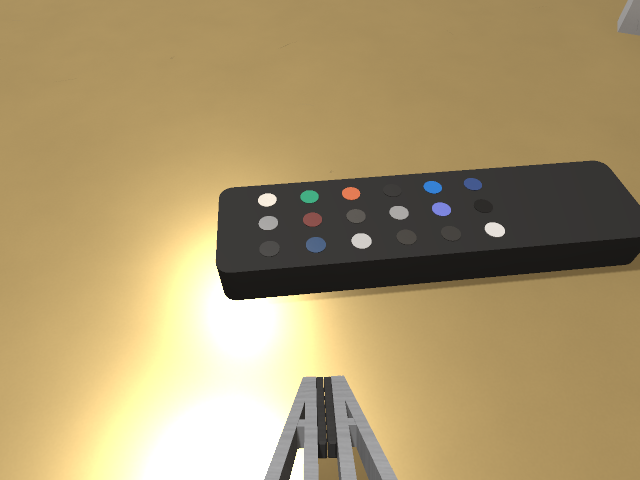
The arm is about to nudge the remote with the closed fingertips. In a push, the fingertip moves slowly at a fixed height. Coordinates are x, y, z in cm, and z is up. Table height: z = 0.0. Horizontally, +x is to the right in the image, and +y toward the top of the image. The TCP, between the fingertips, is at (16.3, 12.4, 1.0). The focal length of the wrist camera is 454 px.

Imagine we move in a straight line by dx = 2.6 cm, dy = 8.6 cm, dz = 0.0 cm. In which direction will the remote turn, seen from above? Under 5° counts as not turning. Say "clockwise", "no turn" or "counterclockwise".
clockwise

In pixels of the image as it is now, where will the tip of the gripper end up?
(385, 182)

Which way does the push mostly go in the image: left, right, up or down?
up

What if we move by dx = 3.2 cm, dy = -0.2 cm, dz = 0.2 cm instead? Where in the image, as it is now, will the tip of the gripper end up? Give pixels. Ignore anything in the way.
(437, 387)

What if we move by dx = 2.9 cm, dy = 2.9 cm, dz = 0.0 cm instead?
(409, 299)

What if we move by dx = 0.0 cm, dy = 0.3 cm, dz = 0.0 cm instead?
(323, 374)
